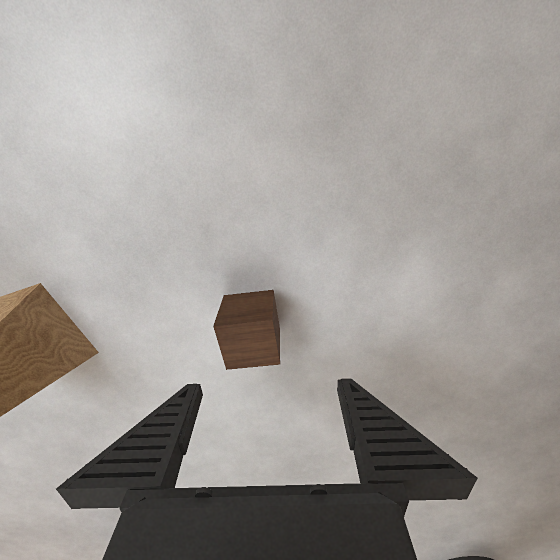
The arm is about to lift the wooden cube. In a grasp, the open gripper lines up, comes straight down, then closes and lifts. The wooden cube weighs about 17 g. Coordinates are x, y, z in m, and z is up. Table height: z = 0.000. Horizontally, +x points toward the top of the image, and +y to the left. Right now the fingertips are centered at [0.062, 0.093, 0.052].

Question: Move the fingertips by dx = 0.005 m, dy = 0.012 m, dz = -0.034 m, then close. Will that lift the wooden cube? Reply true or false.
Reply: true
